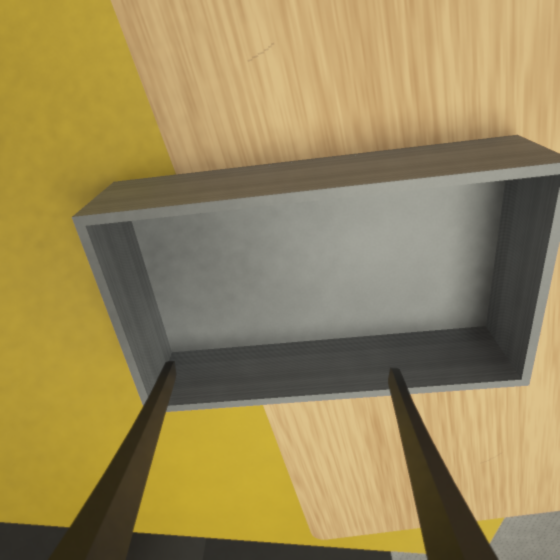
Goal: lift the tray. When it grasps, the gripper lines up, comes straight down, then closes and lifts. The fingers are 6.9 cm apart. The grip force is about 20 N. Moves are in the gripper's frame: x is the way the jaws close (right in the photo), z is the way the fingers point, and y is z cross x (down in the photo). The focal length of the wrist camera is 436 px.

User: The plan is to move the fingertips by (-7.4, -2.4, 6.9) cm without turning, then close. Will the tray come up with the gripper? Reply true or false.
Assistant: true

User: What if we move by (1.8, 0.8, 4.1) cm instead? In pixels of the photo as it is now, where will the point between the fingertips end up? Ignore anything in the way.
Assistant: (327, 321)

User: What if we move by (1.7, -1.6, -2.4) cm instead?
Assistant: (349, 386)

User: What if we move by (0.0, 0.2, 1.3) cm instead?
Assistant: (282, 350)

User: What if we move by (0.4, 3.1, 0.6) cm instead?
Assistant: (291, 424)
